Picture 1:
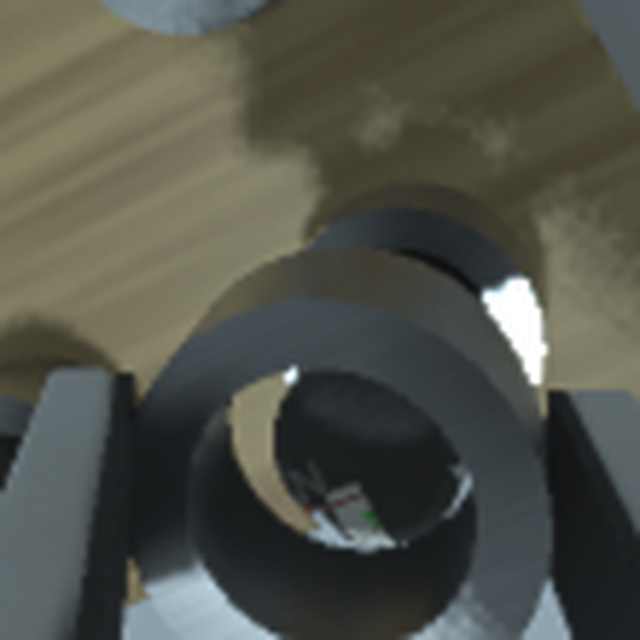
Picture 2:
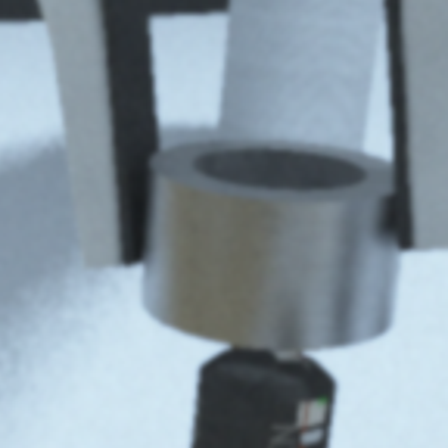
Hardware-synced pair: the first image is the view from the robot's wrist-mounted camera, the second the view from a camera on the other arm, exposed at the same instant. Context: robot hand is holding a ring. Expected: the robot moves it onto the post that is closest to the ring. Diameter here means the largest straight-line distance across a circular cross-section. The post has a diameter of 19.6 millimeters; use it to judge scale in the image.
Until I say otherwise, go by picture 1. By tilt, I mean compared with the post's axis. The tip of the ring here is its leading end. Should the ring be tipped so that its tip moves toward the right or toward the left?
Its tip should move toward the right.
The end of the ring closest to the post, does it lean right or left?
It leans left.
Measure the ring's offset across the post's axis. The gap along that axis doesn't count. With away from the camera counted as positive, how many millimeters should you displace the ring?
6.2 mm
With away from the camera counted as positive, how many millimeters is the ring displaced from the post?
-6.2 mm
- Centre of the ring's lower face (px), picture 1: (352, 426)
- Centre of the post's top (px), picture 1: (365, 456)
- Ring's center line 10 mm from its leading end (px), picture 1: (340, 467)
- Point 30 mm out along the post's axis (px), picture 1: (319, 593)
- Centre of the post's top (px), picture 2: (268, 364)
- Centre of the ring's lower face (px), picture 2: (266, 309)
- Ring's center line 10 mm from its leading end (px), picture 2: (272, 238)
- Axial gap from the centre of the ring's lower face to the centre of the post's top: 10.1 mm
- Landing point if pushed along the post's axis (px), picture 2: (258, 379)
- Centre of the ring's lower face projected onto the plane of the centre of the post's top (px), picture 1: (365, 392)
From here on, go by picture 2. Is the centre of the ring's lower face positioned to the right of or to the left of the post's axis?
Left
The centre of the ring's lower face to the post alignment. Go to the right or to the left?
Right
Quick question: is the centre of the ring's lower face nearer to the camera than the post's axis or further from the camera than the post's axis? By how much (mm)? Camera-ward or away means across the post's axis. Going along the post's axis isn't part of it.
6.4 mm nearer
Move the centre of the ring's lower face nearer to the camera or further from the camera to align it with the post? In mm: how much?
6.4 mm further
